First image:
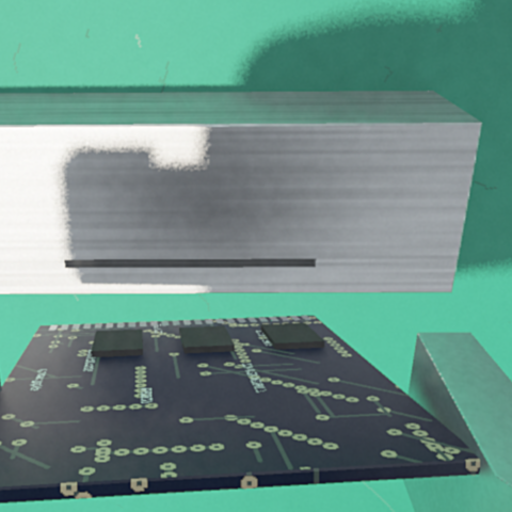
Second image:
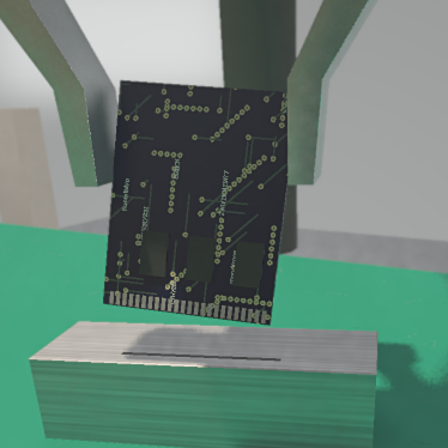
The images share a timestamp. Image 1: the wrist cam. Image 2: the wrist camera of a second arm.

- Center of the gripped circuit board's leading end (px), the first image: [179, 324]
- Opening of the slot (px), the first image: [189, 263]
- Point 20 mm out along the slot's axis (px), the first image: [187, 313]
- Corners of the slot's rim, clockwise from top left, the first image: [65, 259], [314, 258], [314, 267], [66, 268]
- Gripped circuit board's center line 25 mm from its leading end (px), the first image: [189, 363]
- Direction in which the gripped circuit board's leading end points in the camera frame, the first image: [-0.09, -0.13, 0.99]
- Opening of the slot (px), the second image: [199, 356]
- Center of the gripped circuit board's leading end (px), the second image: [185, 314]
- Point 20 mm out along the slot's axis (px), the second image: [194, 293]
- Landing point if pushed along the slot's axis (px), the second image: [189, 362]
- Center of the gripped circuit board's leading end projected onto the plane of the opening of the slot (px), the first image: [181, 285]

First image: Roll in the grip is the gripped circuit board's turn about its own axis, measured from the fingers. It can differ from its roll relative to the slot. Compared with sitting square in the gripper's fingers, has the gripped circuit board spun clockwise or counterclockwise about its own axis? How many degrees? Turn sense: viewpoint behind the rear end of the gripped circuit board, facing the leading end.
1 degree counterclockwise

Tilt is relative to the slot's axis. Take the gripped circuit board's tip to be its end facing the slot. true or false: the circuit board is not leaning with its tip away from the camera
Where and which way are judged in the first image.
false

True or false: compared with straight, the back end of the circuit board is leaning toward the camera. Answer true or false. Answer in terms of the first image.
true

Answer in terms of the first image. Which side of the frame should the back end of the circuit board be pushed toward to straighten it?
Left

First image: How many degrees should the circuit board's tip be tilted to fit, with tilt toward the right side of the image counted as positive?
4°

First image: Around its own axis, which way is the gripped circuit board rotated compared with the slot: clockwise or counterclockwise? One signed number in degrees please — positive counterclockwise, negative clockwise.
0

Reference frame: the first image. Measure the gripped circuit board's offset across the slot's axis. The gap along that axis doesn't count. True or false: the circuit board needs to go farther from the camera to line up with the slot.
False

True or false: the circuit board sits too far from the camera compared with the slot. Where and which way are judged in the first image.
True
